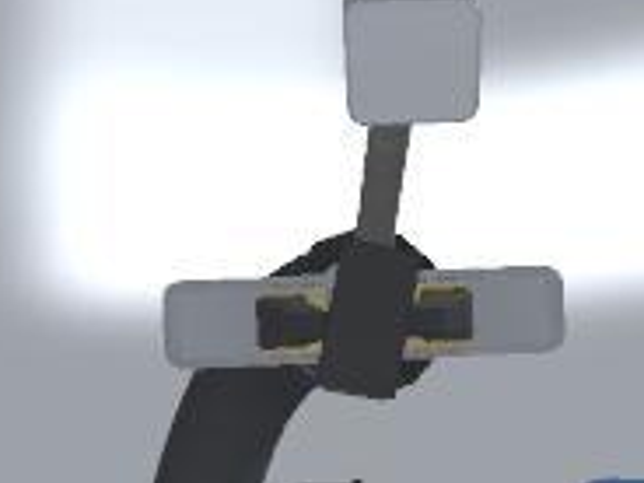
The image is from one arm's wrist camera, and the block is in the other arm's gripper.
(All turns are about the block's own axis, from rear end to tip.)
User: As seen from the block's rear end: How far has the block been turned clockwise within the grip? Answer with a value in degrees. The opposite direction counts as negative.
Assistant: -13.7
